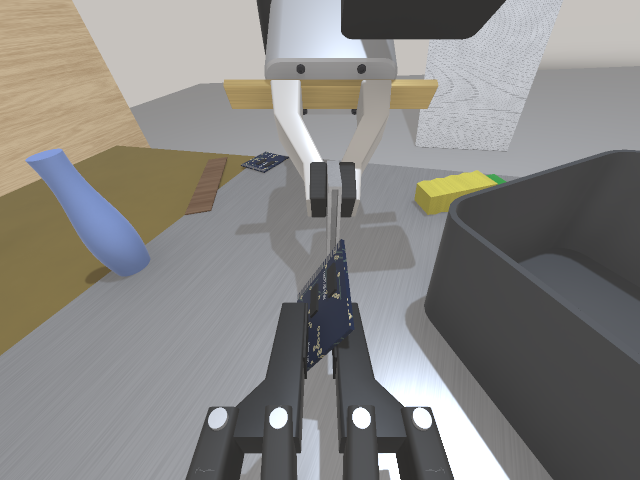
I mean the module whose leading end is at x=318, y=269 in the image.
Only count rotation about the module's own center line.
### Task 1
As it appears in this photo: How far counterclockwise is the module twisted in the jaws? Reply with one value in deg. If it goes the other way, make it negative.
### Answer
-29.1
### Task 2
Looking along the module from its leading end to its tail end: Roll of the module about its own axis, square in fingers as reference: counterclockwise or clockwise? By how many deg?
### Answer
29.1° counterclockwise
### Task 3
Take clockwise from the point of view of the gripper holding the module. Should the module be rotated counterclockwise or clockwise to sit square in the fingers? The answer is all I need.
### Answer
counterclockwise
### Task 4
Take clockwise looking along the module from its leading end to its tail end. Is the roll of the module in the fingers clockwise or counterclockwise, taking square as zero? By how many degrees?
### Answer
29.1° counterclockwise
